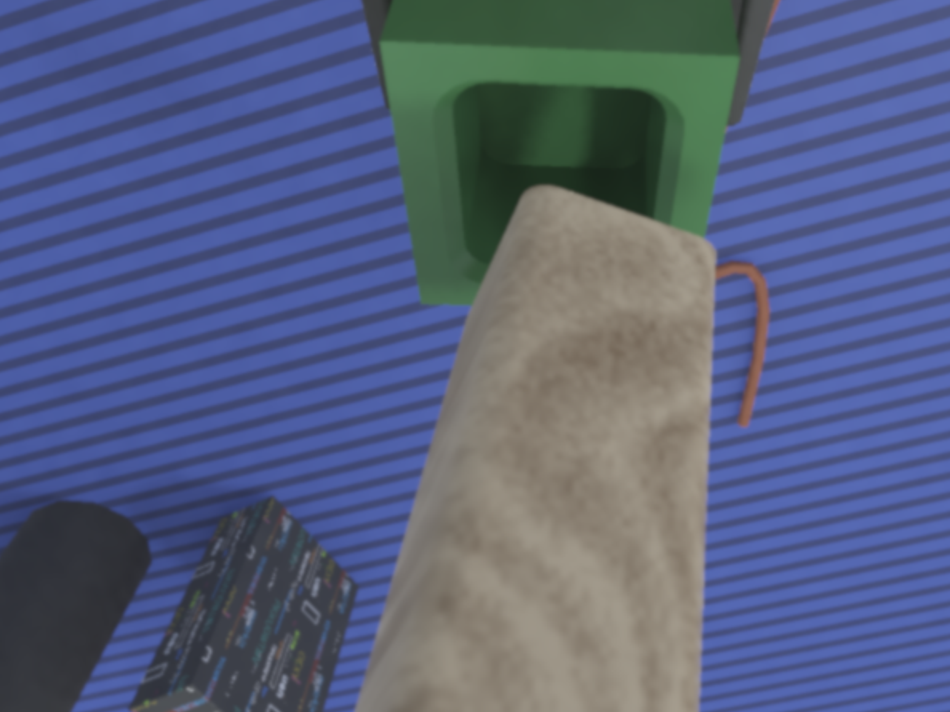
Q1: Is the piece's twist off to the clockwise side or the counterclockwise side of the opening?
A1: clockwise

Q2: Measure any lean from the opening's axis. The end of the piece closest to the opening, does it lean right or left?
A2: It leans right.

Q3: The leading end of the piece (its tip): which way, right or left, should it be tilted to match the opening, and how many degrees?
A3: Left, 6°

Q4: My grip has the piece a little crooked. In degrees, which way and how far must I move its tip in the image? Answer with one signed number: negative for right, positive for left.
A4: 6°

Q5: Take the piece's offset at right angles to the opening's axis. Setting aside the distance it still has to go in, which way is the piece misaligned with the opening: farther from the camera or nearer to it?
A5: Farther

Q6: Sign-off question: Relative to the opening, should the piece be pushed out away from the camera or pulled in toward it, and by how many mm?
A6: In toward the camera, 0.6 mm

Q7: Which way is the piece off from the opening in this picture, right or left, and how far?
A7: Right, 3.1 mm

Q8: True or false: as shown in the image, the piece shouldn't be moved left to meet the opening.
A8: False

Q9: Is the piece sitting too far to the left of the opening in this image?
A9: No
